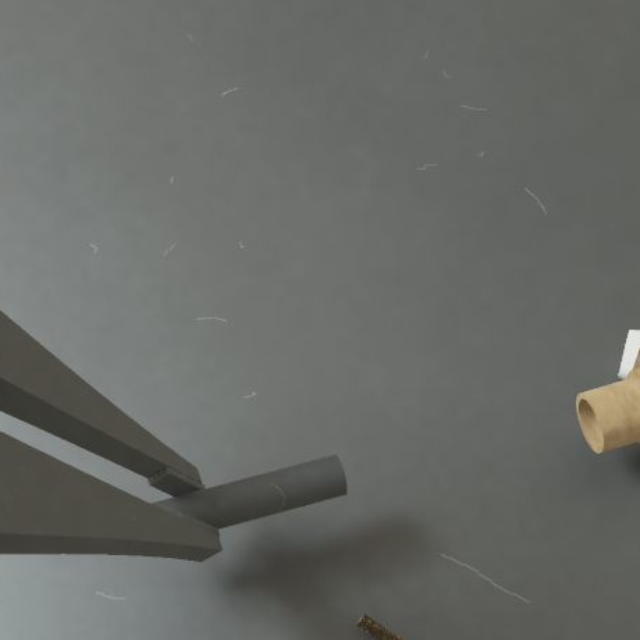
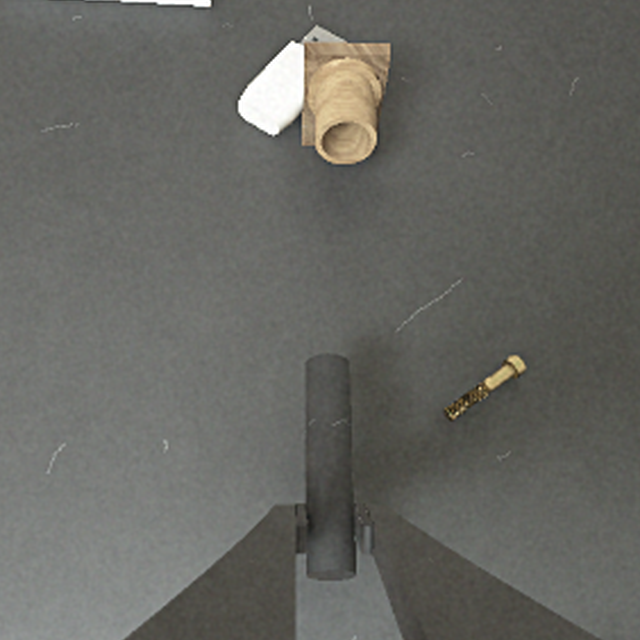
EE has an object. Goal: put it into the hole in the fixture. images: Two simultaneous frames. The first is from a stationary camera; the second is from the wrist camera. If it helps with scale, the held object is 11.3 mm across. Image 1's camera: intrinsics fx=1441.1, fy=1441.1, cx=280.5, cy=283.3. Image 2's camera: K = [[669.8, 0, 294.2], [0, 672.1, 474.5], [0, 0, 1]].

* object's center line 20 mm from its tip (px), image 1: (269, 493)
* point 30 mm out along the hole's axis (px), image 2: (349, 231)
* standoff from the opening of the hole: 70.1 mm
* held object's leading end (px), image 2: (327, 365)
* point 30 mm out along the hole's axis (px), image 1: (488, 454)

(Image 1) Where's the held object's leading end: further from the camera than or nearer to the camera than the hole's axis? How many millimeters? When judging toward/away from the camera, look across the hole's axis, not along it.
2.5 mm further

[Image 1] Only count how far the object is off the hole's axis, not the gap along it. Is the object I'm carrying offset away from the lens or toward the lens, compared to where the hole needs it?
It's offset away from the lens.
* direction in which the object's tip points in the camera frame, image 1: [0.96, -0.23, 0.19]
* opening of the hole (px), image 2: (345, 141)

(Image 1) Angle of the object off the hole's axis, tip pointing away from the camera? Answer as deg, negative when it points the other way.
3

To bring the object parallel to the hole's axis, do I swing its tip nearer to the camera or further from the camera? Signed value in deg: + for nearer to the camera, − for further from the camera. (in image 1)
3
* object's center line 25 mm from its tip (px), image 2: (329, 457)
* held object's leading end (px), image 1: (340, 474)

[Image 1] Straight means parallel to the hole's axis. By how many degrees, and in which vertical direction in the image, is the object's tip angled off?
2° down
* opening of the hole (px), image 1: (589, 423)
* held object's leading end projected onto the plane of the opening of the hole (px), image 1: (579, 402)
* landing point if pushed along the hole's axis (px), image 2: (322, 140)

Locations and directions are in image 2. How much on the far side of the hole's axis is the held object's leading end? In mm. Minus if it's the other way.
-1.0

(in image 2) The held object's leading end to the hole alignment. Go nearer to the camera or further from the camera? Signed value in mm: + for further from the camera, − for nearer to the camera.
1.0
